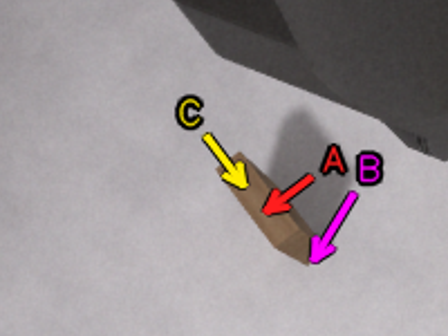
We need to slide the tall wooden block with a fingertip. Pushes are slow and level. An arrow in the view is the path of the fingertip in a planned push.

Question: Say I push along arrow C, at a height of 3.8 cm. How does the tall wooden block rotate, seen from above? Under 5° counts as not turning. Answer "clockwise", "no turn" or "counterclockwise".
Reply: no turn
